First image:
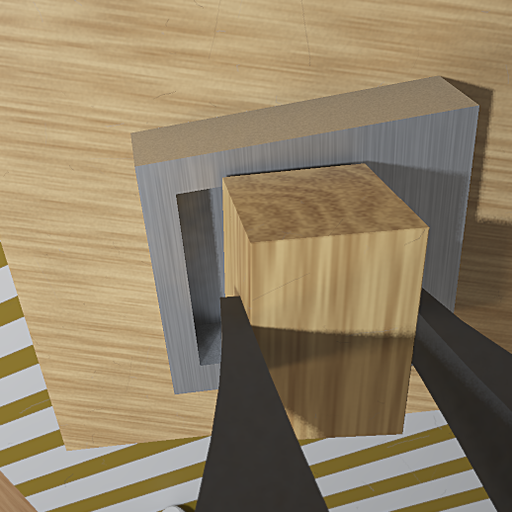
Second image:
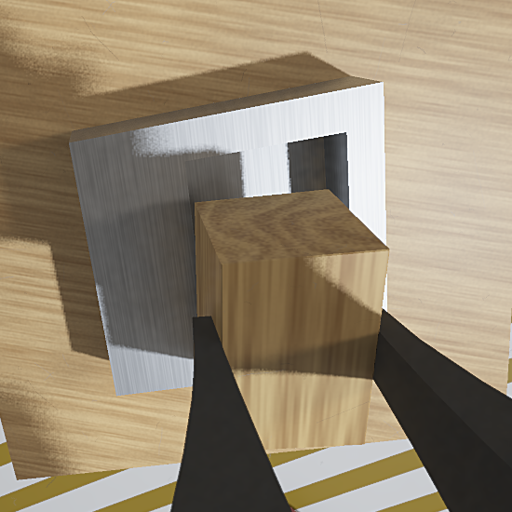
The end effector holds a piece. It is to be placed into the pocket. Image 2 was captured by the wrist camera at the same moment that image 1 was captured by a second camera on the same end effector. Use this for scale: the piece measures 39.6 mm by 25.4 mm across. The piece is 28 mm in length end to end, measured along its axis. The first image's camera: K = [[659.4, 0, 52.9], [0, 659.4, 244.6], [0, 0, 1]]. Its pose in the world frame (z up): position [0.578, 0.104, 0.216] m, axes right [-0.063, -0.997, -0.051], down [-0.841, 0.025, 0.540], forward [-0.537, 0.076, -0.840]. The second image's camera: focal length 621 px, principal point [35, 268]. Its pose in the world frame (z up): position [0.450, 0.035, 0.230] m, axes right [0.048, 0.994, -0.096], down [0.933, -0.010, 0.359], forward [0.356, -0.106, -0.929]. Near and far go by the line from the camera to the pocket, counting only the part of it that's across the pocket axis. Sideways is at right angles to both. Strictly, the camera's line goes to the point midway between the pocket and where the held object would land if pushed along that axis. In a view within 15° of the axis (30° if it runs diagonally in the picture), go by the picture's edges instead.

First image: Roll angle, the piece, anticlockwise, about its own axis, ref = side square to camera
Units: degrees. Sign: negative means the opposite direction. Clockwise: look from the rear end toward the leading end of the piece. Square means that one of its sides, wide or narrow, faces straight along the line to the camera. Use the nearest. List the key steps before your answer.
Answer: Across its leading end, its midline runs from [224, 269] to [356, 258]
Square to the camera, that would run from [230, 290] to [352, 235]
So it's rolled about 24° clockwise
Answer: -24
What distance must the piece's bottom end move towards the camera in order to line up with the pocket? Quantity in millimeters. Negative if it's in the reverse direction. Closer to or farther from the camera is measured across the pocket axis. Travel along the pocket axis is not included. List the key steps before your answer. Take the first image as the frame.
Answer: The first image: leading end at [289, 263], pocket at [264, 276]
The second image: leading end at [258, 283], pocket at [272, 252]
Let g be the gap along the axis, d the offset away from the first image's camera, and s the offset to the right in the first image
s ≈ 5.4 mm
In the first image it looks -0.8 mm out along the axis: 0.61 g + 0.79 d - 0.02 s = -0.8
In the second image it looks 3.6 mm out along the axis: 0.42 g - 0.88 d - 0.22 s = 3.6
Solving: g = 3.7 mm, d = -3.7 mm
Answer: -3.7
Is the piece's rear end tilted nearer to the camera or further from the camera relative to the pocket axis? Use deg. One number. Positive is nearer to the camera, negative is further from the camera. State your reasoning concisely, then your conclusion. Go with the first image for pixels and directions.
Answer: Leading end at [289, 263]
20 mm back along its center line: [318, 319]
If it were straight, that would be at [318, 329]
The difference has a component of 8.8 px nearer to the camera
At about 4.39 px/mm, that's 8.8 / 4.39 = 2.0 mm
Its rear end leans asin(2.0 / 20) = 6° that way, so its leading end points further from the camera
Answer: 6
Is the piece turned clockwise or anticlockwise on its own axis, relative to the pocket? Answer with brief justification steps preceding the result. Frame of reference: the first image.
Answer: Across its leading end, its midline runs from [224, 269] to [356, 258]
Matched to the pocket, that would run from [224, 273] to [357, 253]
So it's rolled about 5° clockwise
Answer: clockwise
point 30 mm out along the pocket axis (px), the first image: [303, 378]
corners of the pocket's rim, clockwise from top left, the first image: [175, 194], [344, 165], [342, 347], [200, 365]
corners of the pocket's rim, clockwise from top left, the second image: [184, 161], [346, 131], [354, 337], [209, 356]
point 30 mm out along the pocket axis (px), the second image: [319, 312]
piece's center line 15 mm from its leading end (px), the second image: [277, 321]
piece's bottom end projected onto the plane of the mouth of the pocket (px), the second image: [253, 277]
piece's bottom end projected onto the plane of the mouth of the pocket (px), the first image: [285, 253]
